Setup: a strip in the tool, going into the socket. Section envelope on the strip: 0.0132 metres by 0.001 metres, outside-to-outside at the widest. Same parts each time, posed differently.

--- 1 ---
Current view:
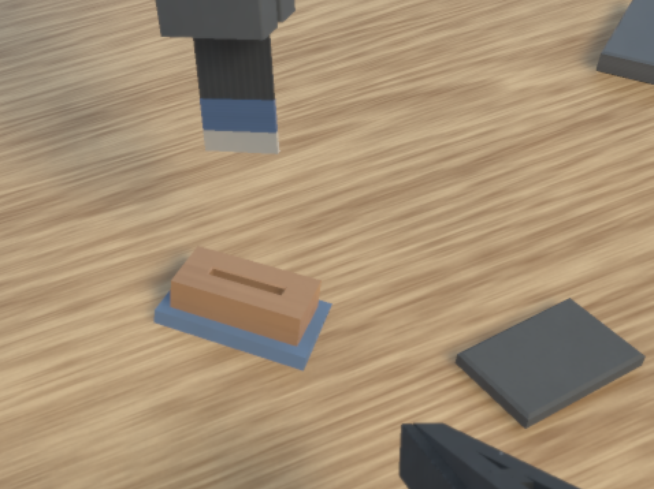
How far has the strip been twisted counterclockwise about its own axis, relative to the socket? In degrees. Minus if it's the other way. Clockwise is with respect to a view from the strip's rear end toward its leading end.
+3.9
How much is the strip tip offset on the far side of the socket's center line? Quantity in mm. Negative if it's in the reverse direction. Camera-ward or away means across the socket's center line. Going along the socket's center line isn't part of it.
+1
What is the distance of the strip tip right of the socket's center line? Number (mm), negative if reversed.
-3
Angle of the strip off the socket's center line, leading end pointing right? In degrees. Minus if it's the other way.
+8.8
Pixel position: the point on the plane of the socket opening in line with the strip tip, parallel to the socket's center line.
(232, 276)
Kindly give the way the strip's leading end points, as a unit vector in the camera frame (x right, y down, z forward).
[0.15, 0.89, 0.43]
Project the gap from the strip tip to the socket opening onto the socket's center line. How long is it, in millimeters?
27 mm

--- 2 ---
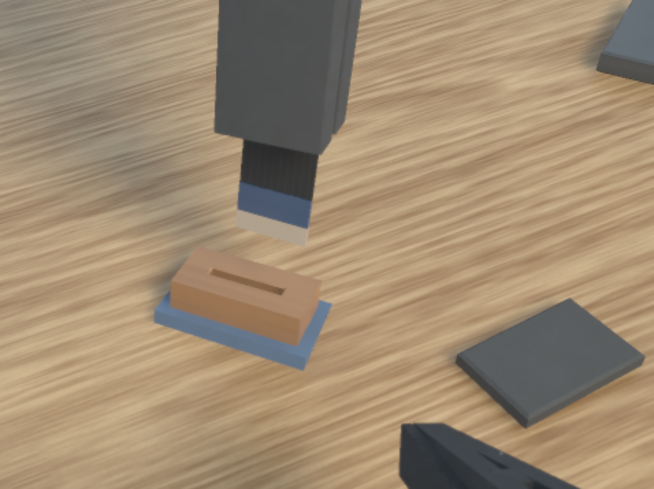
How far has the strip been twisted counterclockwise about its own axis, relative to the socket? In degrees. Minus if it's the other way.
0.0
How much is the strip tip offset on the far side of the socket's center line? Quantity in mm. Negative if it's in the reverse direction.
-1
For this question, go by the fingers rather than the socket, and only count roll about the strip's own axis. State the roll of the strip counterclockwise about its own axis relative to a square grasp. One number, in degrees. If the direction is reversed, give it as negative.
+0.1
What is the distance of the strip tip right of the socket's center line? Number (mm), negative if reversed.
+4
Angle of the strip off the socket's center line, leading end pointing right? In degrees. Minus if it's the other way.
-0.5
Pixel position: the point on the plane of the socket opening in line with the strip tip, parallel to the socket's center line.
(265, 285)
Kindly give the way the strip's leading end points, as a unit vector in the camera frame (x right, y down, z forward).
[0.01, 0.83, 0.56]
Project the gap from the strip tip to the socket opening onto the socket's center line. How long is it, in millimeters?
11 mm

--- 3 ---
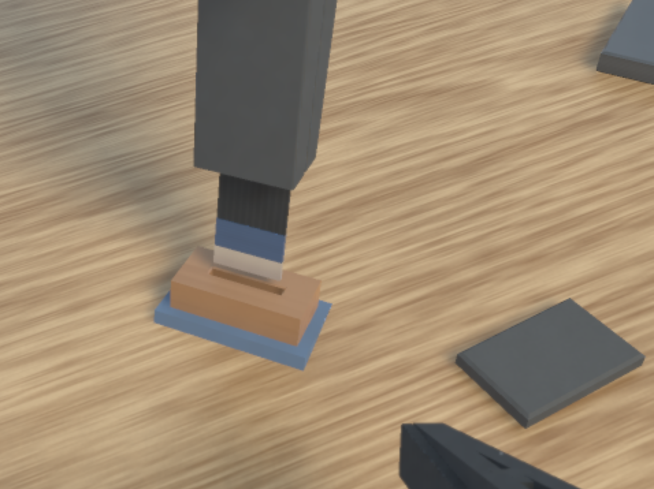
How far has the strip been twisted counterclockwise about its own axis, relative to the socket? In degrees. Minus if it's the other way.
0.0
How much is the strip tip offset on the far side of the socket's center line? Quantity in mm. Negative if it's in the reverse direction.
0
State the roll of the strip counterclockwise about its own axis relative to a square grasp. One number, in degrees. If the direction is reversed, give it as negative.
0.0
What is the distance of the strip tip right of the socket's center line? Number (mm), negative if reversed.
0
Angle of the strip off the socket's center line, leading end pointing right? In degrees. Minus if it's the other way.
0.0
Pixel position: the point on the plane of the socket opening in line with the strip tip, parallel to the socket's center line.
(246, 280)
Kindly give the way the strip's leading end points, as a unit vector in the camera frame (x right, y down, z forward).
[0.01, 0.87, 0.49]
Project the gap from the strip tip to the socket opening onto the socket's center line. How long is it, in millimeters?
2 mm

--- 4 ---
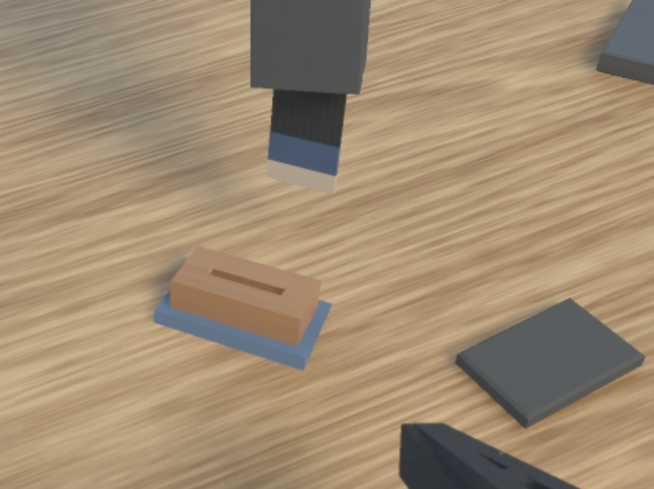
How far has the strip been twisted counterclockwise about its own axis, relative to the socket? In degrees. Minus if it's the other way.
-2.3
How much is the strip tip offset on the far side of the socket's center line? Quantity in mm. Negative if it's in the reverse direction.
+10
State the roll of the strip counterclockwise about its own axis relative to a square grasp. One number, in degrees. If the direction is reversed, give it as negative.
-12.1
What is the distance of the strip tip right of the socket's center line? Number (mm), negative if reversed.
+8
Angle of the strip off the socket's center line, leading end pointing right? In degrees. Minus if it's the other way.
+0.9
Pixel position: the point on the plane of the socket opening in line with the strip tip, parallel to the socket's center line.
(292, 255)
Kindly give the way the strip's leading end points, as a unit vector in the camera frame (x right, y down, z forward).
[0.03, 0.84, 0.54]
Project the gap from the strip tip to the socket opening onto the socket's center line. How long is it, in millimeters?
16 mm

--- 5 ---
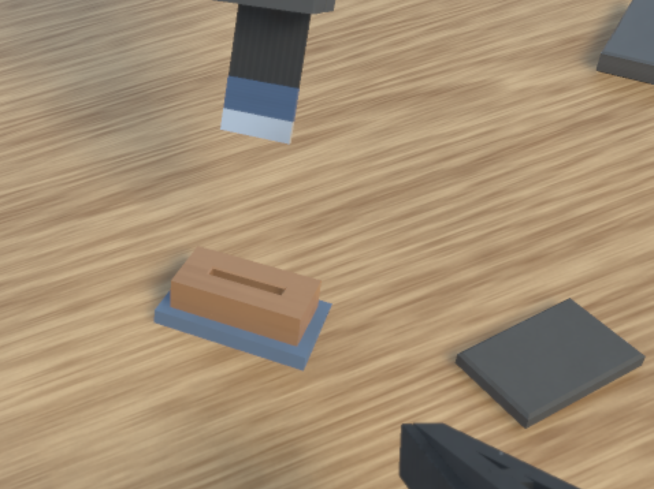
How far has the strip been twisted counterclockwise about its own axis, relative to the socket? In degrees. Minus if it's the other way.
-2.8
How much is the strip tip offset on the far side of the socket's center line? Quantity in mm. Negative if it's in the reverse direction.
+6
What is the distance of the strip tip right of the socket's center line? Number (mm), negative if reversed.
-1
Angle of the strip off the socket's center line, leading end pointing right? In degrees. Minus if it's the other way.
-3.5
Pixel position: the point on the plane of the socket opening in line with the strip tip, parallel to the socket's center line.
(244, 261)
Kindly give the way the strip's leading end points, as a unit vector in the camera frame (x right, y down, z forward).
[-0.10, 0.96, 0.27]
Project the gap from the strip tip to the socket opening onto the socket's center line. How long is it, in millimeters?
28 mm

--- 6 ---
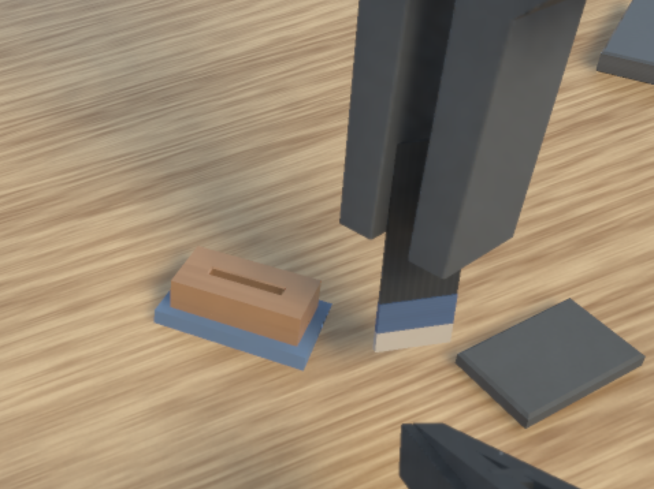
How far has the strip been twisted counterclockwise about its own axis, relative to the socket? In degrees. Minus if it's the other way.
+35.4
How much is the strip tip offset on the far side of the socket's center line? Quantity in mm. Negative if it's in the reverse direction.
-13
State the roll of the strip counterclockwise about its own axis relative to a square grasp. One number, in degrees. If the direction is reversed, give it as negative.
-29.6
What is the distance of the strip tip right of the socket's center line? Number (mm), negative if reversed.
+30
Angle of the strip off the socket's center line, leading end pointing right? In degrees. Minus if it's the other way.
+3.1
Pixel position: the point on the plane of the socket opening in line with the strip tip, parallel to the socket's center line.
(409, 353)
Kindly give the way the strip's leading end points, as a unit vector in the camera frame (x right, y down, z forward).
[0.06, 0.87, 0.49]
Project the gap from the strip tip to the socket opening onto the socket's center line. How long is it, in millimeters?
2 mm

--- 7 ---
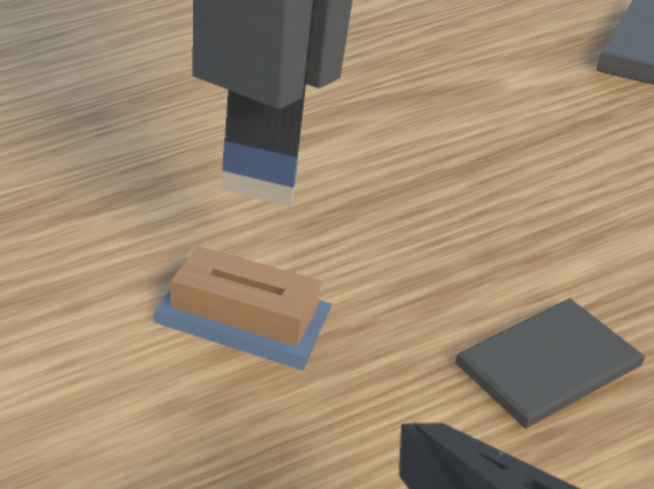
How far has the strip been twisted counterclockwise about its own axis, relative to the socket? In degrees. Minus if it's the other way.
0.0
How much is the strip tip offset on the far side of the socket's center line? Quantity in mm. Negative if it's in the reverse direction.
0
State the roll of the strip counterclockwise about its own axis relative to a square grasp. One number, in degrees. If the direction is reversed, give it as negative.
+18.4
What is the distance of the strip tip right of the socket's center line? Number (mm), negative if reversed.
+1
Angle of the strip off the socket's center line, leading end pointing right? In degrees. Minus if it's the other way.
-0.1
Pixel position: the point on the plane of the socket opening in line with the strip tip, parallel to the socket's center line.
(248, 281)
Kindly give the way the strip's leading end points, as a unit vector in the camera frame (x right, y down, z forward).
[0.00, 0.87, 0.49]
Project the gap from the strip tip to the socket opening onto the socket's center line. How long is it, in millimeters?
19 mm

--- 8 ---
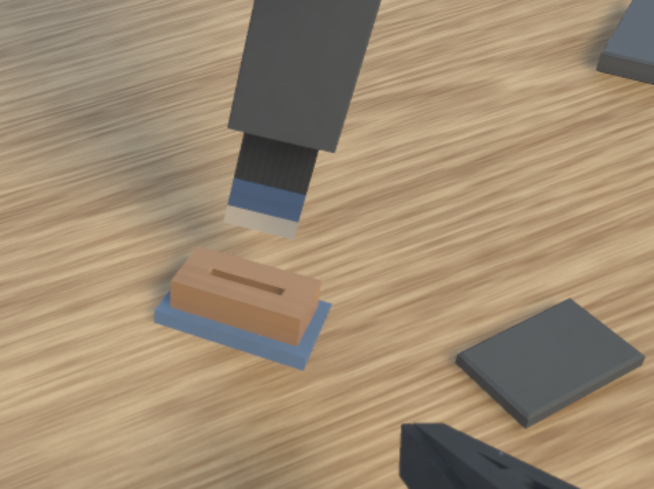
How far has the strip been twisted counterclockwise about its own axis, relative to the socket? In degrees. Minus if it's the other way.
+12.5
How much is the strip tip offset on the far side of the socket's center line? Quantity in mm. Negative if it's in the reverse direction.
+2
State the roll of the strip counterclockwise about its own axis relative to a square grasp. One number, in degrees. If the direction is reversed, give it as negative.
0.0
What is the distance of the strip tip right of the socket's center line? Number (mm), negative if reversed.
+1
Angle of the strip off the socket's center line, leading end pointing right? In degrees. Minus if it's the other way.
-7.3
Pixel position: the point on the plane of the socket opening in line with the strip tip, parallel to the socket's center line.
(254, 274)
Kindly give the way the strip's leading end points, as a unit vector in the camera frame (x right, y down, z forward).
[-0.11, 0.82, 0.56]
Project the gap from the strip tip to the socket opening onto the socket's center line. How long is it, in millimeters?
10 mm
